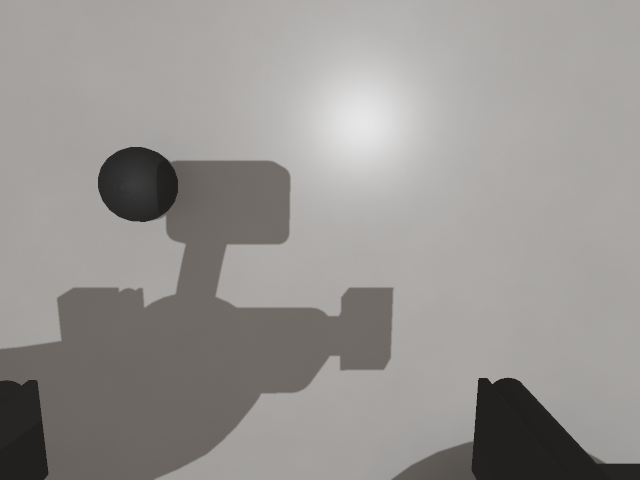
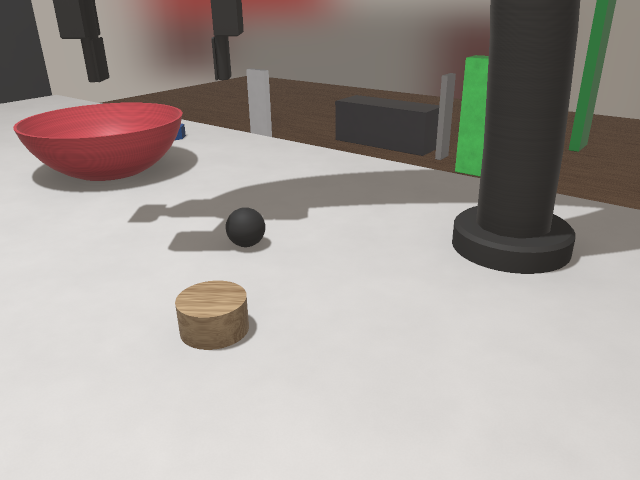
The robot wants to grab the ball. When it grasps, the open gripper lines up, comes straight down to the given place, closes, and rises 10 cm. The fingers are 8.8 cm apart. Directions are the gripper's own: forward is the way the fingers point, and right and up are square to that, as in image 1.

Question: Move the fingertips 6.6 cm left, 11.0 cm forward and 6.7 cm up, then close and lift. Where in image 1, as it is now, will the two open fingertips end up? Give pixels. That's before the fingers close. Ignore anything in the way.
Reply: (21, 123) and (234, 124)

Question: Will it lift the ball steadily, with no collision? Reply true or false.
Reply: false
